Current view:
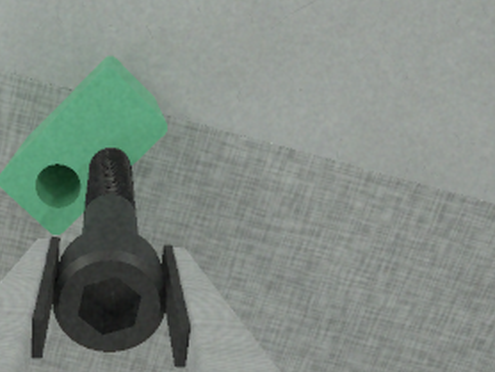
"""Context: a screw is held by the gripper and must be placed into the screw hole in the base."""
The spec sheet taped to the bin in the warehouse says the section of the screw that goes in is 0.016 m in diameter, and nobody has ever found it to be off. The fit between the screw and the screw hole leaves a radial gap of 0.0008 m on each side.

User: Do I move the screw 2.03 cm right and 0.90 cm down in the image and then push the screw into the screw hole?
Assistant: No. That move goes the wrong way. Swing the screw's back end 3 degrees up in the image, pivoting on its leading end. Move the screw 2.03 cm left and 0.90 cm down in the image. Then push it straight in.

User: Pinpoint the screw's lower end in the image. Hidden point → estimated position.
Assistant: (110, 167)

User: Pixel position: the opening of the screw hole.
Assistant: (58, 186)

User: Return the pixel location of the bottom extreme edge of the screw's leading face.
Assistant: (110, 185)

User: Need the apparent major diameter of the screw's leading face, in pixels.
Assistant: 39 px

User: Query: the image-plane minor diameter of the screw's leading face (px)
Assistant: 37 px

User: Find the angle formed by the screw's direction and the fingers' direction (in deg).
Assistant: 0 degrees

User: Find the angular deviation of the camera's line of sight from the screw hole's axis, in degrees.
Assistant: 16 degrees

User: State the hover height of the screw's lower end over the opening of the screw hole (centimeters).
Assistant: 0.58 cm

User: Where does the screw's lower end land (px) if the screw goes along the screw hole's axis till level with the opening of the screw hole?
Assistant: (110, 163)

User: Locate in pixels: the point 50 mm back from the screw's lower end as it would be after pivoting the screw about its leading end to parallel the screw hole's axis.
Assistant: (108, 207)
